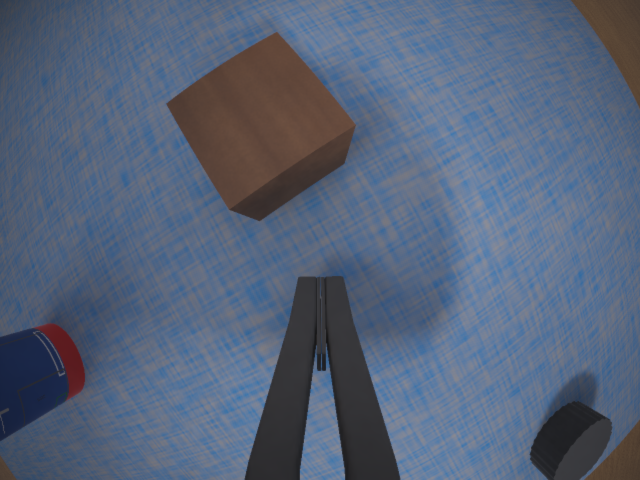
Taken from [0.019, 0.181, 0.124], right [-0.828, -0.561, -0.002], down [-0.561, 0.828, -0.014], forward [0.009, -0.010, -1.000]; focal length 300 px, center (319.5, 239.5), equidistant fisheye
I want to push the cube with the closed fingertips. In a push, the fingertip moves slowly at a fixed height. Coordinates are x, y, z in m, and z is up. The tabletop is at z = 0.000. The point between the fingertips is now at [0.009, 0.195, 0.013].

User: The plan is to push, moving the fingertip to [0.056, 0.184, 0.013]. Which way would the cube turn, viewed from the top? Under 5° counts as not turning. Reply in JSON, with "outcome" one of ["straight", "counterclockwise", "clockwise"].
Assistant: {"outcome": "clockwise"}

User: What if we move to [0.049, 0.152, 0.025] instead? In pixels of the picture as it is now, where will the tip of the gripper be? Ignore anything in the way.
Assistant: [295, 125]
